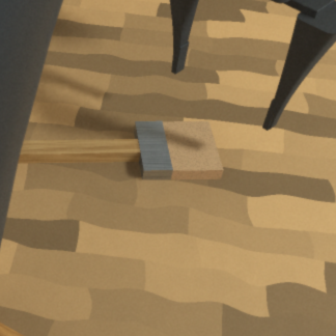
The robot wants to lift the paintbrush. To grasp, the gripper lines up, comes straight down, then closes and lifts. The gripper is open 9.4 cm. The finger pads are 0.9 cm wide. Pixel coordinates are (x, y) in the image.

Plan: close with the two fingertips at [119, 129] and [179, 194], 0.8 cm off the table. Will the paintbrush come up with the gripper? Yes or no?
Yes
